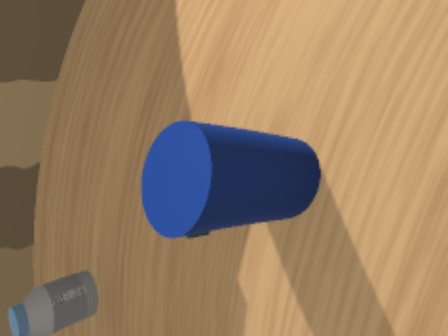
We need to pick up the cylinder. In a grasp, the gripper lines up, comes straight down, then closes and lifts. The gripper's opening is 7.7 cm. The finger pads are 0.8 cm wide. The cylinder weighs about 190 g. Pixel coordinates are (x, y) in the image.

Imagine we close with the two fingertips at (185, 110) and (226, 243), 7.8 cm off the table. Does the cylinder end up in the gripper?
Yes.
